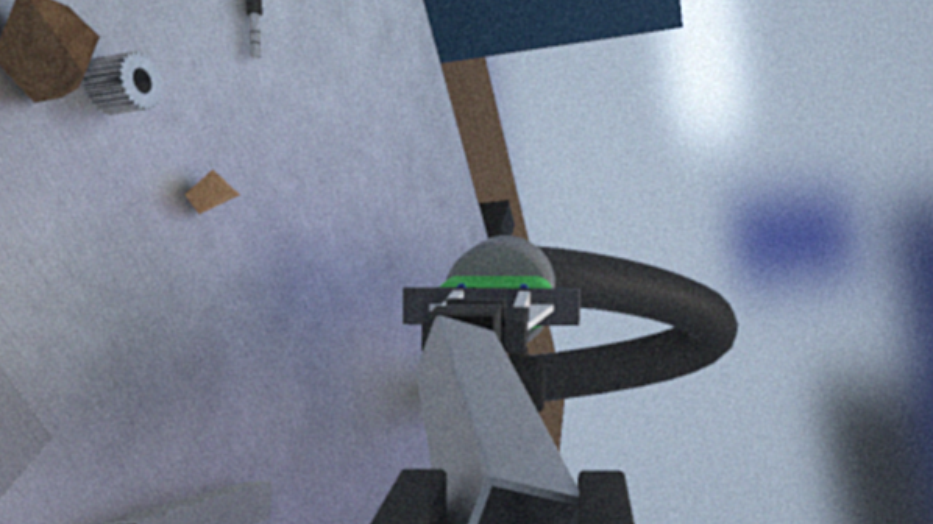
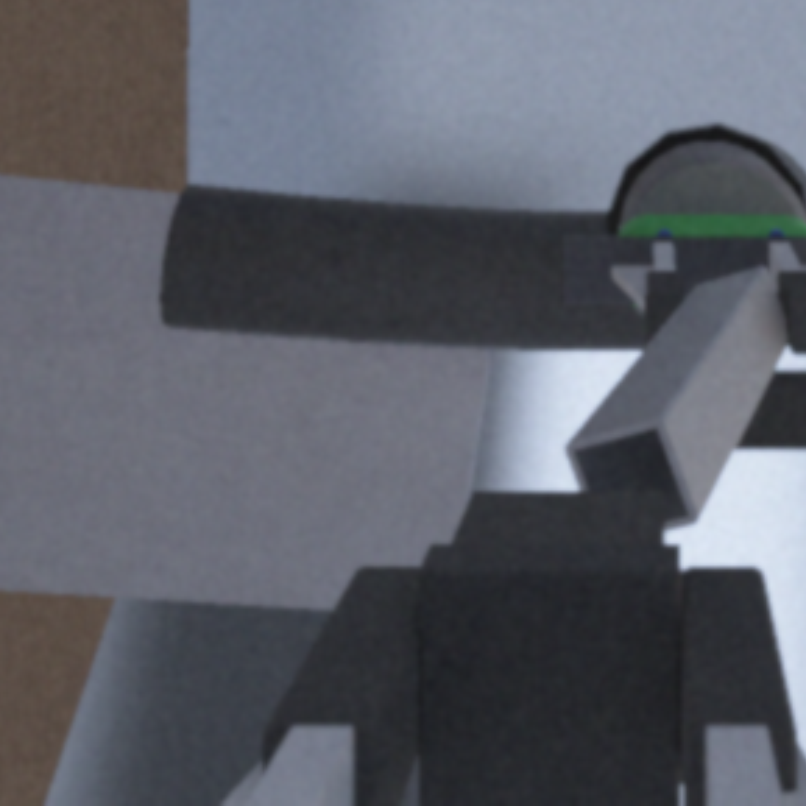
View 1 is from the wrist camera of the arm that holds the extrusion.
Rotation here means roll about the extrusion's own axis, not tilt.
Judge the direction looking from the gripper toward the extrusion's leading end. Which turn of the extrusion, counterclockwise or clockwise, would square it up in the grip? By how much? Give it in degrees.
21 deg counterclockwise

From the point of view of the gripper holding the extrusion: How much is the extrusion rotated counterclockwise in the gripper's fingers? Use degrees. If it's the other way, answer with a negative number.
-21

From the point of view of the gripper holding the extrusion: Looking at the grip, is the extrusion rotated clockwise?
Yes

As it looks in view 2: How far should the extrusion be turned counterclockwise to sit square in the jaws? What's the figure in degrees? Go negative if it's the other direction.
-21
